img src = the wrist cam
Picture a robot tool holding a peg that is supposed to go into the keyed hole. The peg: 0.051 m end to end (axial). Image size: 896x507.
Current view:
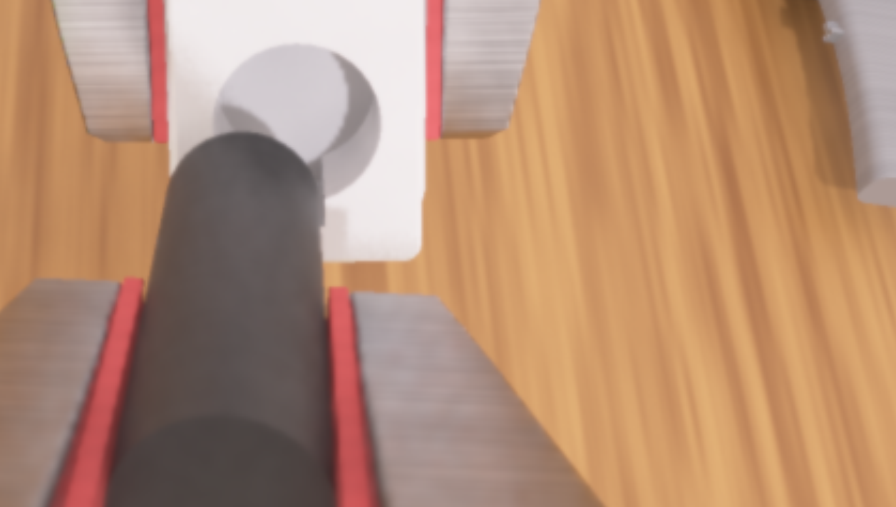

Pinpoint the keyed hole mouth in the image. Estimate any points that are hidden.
(296, 124)

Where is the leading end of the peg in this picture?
(242, 204)

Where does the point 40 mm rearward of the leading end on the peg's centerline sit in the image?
(226, 429)

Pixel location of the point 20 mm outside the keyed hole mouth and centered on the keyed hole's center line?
(299, 207)

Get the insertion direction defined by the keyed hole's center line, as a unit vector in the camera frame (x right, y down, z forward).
[0.03, -0.28, 0.96]

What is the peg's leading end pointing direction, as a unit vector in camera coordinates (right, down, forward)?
[0.03, -0.28, 0.96]

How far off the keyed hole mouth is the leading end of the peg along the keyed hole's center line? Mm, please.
1.2 mm

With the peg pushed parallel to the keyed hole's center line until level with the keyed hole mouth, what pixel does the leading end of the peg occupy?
(242, 199)

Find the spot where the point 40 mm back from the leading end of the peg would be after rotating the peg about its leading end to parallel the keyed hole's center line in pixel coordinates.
(226, 429)

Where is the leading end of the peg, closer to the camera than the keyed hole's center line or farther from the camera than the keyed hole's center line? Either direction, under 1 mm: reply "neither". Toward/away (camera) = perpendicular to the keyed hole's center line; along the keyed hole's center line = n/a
farther

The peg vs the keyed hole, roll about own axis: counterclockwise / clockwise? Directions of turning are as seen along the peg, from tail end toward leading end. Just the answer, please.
clockwise
